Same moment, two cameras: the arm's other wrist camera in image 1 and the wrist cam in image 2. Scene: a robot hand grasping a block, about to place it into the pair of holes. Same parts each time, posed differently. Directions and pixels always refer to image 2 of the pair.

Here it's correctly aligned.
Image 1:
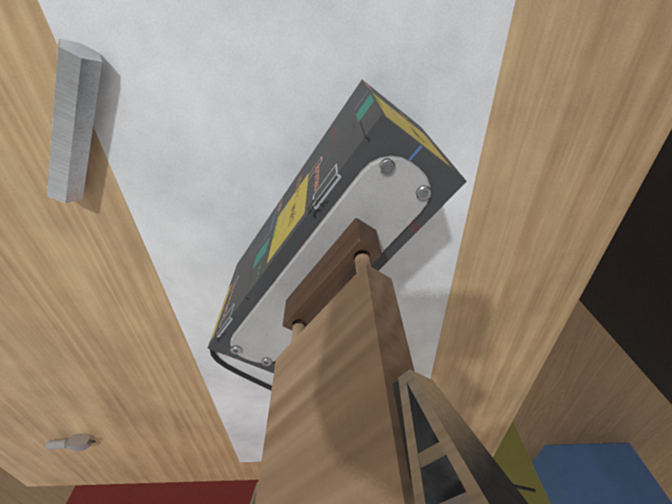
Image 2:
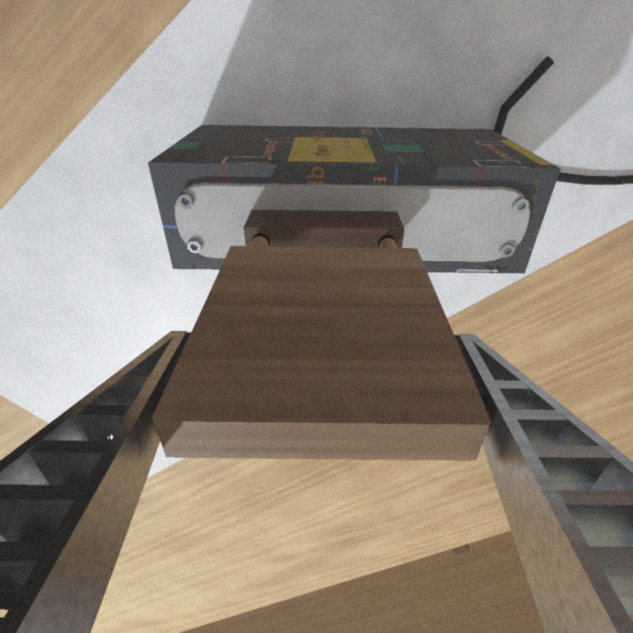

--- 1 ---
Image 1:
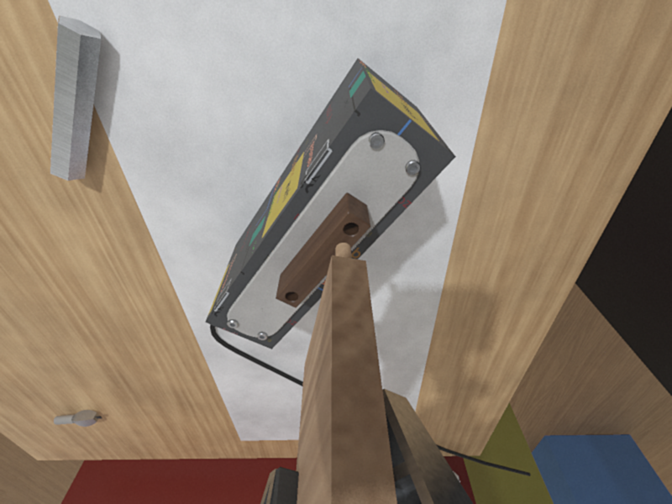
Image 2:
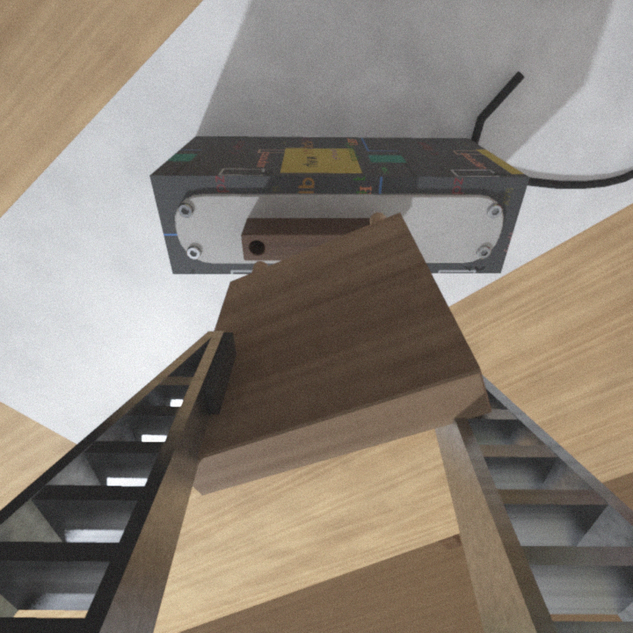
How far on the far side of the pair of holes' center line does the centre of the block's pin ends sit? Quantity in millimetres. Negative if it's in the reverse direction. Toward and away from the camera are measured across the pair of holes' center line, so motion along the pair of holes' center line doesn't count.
-6.1
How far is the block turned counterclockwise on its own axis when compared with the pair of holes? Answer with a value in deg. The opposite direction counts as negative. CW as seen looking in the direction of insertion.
23.8
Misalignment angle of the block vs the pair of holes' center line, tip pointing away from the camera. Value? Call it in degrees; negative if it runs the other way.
0.0
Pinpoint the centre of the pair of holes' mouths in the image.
(315, 247)
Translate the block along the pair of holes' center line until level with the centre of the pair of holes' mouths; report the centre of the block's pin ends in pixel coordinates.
(317, 231)
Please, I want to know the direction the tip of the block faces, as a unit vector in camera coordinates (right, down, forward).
[-0.03, -0.58, 0.82]

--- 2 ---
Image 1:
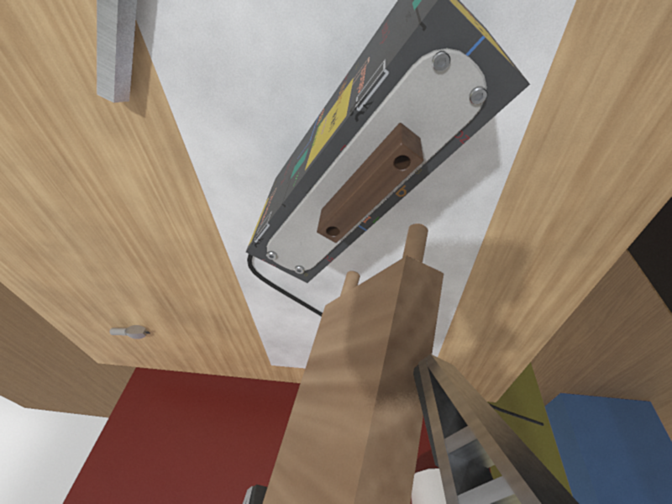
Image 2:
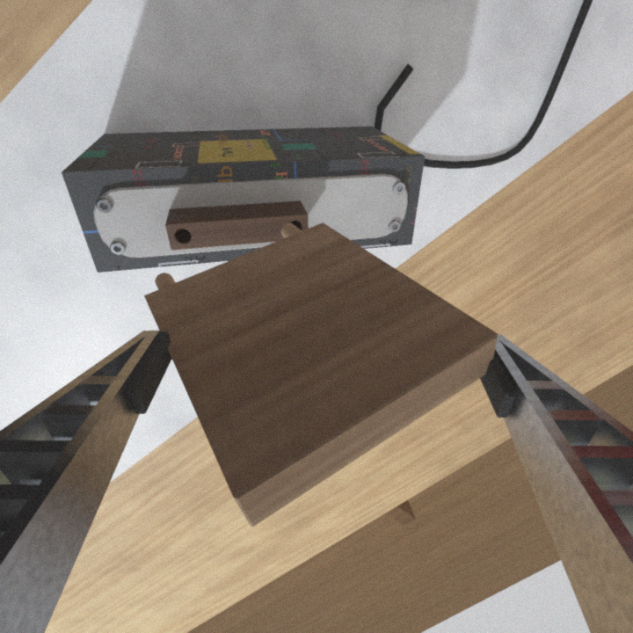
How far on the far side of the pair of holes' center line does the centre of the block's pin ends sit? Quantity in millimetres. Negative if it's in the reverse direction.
-4.8
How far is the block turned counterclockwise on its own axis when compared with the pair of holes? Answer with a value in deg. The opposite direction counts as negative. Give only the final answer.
9.8
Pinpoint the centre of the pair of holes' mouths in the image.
(240, 232)
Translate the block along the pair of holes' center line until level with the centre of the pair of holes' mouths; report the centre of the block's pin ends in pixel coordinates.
(226, 220)
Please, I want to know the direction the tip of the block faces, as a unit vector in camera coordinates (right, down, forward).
[-0.52, -0.50, 0.70]

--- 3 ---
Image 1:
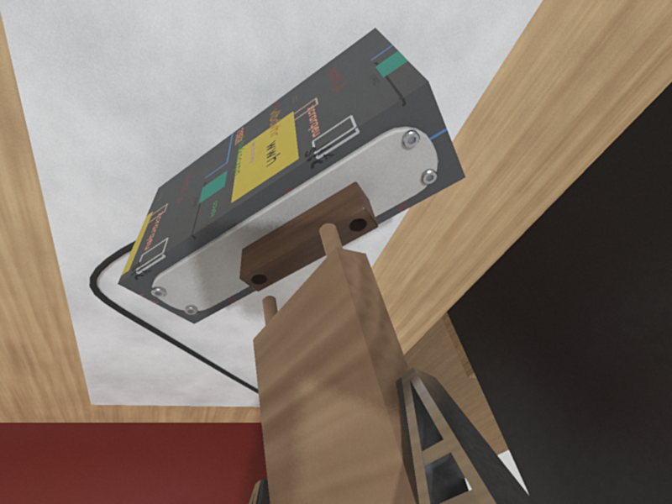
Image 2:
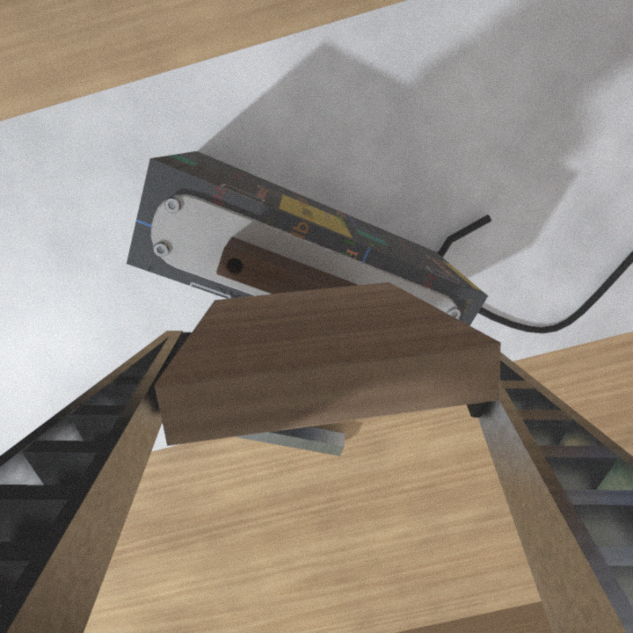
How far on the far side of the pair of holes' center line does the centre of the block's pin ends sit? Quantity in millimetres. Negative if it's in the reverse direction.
2.6
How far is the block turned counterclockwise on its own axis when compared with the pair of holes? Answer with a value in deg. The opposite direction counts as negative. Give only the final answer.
26.3
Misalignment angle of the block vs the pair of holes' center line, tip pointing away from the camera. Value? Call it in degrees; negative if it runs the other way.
10.6
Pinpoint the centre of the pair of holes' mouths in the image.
(291, 287)
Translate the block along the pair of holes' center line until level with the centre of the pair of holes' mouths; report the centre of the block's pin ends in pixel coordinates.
(302, 294)
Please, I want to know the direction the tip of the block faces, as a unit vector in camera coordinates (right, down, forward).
[-0.13, -0.25, 0.96]

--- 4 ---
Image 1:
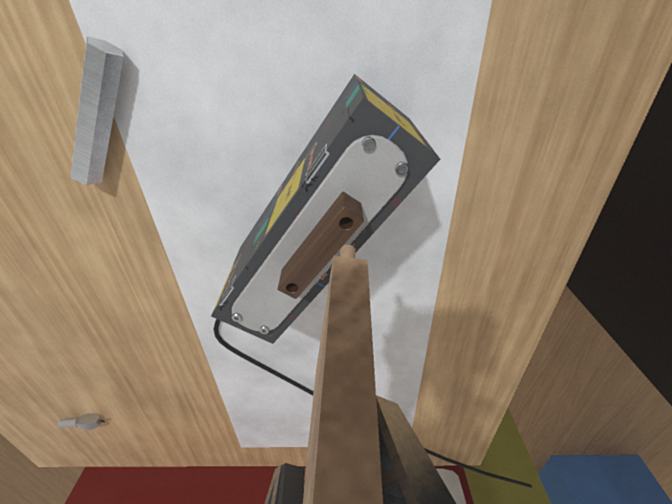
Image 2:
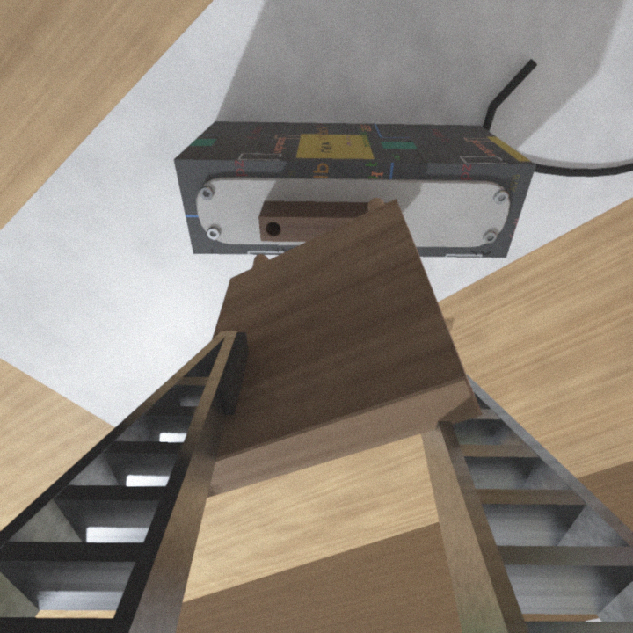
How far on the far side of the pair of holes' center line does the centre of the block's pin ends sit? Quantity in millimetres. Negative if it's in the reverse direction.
-8.5
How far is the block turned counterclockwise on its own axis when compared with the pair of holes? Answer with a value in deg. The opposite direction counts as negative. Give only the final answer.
28.1
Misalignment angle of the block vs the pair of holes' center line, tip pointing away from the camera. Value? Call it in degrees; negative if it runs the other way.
-2.1
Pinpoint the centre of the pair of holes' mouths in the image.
(328, 230)
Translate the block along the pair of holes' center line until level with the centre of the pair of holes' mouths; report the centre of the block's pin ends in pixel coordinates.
(317, 208)
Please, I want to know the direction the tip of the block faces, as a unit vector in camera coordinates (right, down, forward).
[-0.02, -0.63, 0.77]
